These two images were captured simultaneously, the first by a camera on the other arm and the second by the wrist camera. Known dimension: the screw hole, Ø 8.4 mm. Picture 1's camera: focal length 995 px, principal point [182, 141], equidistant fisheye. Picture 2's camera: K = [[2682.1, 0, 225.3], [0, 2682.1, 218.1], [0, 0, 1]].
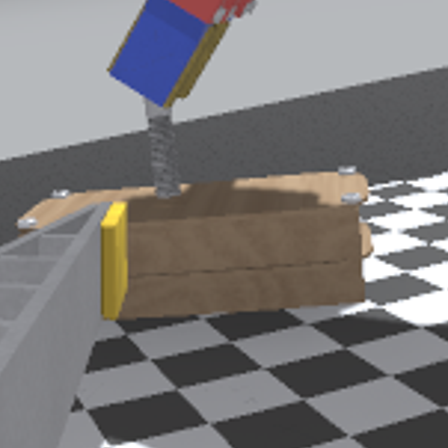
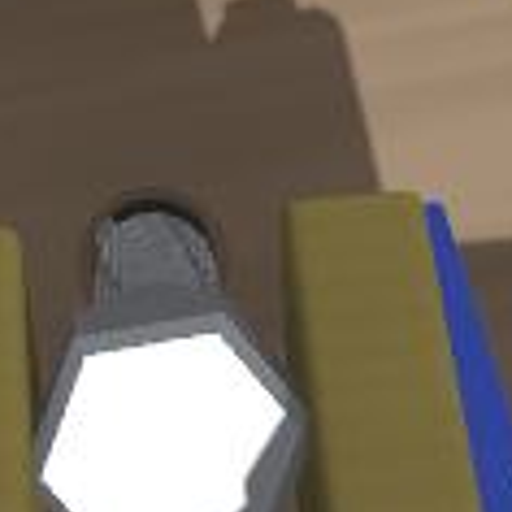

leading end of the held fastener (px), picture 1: [168, 194]
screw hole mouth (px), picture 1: [169, 203]
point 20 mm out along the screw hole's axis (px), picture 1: [161, 137]
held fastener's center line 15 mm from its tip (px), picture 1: [162, 145]
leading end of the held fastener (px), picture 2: [154, 271]
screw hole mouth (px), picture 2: [153, 262]
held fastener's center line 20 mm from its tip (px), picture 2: [160, 333]
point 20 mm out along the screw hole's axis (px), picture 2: [159, 322]
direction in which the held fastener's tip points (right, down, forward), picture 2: [-0.04, -0.16, 0.99]
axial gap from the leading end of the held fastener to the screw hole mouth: 2.7 mm
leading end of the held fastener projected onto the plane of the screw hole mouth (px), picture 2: [153, 263]
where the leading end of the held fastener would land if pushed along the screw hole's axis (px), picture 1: [169, 203]
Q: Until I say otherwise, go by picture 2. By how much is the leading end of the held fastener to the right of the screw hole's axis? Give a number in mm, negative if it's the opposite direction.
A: 0.0
